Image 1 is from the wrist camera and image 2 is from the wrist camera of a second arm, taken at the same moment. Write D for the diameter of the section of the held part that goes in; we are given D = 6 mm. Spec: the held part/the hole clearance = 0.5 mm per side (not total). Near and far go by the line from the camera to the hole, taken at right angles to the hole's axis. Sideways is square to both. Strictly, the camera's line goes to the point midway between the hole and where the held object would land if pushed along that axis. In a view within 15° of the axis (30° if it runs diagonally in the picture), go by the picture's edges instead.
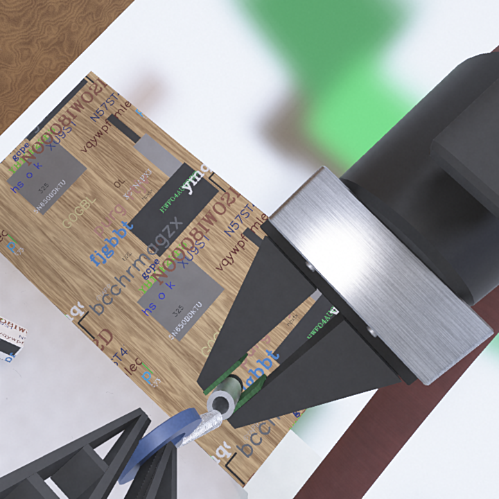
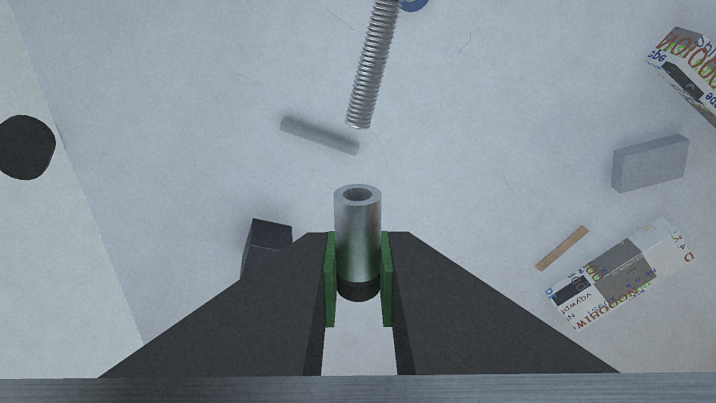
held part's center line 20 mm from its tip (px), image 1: [190, 430]
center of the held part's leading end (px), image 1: [214, 418]
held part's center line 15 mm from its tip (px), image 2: [374, 56]
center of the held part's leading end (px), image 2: [356, 124]
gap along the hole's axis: 18.0 mm
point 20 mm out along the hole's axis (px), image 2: [356, 113]

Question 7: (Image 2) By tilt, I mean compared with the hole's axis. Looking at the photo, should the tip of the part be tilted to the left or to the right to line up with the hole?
To the right.

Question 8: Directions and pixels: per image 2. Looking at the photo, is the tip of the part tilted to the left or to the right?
To the left.
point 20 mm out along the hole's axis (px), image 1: [209, 424]
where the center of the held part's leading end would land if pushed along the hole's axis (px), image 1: [224, 402]
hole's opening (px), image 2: [357, 194]
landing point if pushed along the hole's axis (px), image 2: [357, 198]
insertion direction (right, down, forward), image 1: [0.11, 0.12, 0.99]
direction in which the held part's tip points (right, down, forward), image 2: [-0.24, 0.86, 0.44]

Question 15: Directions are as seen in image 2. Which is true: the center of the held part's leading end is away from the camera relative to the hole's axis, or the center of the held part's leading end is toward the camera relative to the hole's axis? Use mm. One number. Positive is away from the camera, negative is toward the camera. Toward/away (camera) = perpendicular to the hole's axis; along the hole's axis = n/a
-2.0

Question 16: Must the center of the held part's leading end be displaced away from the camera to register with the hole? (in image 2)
yes
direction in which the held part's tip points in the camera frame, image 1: [0.28, 0.29, 0.91]
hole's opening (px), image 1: [220, 405]
